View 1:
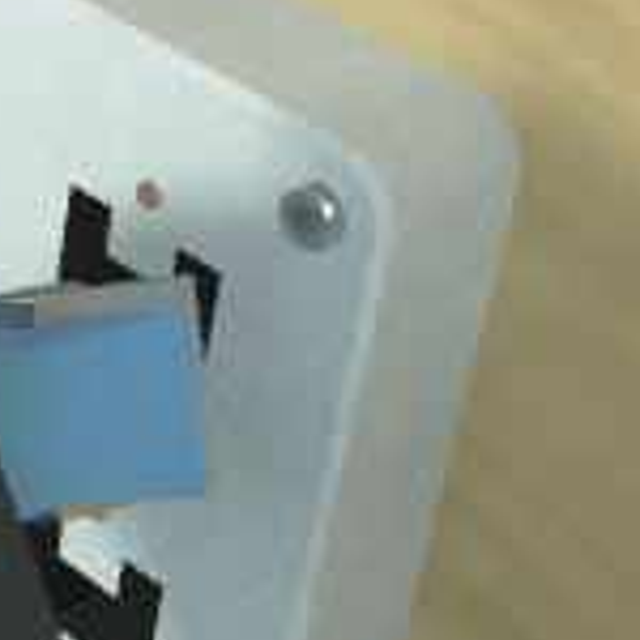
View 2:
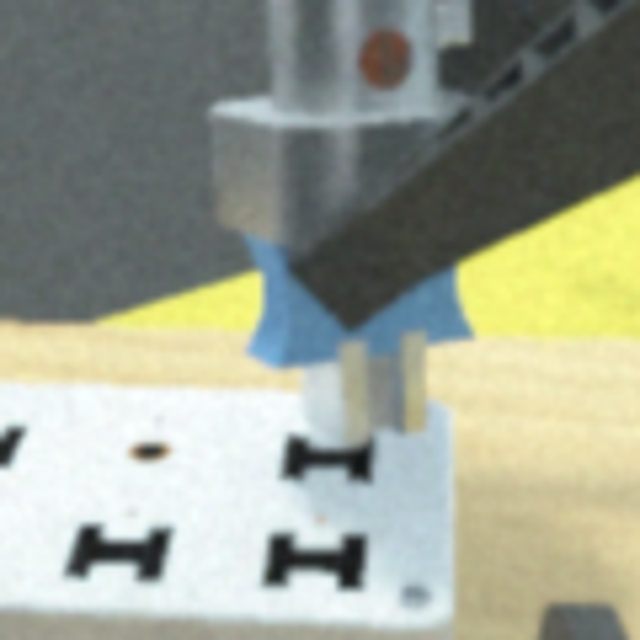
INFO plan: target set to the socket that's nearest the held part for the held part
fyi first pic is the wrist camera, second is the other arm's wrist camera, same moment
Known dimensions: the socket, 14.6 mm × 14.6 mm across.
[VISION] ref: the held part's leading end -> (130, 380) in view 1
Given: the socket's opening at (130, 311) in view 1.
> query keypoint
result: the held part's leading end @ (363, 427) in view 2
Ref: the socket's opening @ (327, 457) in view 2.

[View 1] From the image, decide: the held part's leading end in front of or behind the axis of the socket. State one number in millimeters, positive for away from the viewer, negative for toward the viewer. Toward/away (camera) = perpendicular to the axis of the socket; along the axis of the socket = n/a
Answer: -3.5
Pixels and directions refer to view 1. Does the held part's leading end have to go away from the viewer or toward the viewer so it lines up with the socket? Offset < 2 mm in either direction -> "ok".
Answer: Away
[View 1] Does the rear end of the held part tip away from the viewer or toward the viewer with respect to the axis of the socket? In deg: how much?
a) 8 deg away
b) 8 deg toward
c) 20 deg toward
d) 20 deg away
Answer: b
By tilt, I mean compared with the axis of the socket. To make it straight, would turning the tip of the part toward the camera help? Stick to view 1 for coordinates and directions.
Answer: Yes
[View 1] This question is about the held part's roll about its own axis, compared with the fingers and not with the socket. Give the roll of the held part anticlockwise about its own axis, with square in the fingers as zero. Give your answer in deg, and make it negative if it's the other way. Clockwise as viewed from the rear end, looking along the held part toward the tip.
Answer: 31
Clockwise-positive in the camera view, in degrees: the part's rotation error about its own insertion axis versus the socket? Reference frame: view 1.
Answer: -31°
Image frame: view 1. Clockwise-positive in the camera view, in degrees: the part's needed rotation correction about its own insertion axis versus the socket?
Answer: 31°
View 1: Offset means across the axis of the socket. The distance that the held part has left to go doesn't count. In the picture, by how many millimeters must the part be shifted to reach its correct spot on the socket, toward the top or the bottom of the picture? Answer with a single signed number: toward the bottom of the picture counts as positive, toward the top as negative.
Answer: -4.4 mm
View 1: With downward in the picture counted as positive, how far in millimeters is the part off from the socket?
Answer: +4.4 mm
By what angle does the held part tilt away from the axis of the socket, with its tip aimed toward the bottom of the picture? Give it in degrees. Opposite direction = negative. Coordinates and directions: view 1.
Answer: 10
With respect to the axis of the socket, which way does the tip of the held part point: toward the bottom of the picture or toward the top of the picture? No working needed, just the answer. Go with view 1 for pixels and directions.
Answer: Down
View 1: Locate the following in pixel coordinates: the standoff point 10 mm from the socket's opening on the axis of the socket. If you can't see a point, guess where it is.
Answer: (32, 357)
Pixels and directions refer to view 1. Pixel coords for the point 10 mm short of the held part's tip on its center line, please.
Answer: (31, 400)
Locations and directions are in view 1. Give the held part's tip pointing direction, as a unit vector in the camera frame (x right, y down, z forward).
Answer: [0.78, -0.10, 0.61]
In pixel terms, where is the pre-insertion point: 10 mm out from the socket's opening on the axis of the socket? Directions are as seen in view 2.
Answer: (327, 401)
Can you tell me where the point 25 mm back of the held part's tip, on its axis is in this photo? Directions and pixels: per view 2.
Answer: (359, 269)
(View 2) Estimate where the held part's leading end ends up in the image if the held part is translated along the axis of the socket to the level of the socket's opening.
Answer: (363, 460)
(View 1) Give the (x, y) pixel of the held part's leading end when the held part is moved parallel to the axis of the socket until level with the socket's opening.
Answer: (187, 352)
